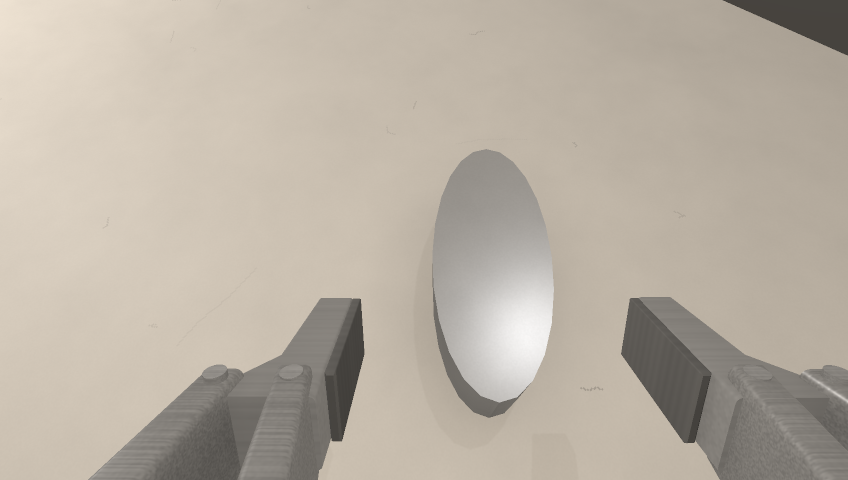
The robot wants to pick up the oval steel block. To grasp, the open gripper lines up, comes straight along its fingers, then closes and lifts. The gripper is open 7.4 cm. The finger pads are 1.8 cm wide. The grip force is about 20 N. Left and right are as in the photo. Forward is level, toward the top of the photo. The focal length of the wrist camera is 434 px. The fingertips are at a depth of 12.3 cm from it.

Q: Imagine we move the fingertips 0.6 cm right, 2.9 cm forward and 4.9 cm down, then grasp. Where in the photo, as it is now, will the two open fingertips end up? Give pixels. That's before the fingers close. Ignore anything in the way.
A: (400, 298) and (579, 298)

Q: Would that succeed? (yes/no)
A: yes
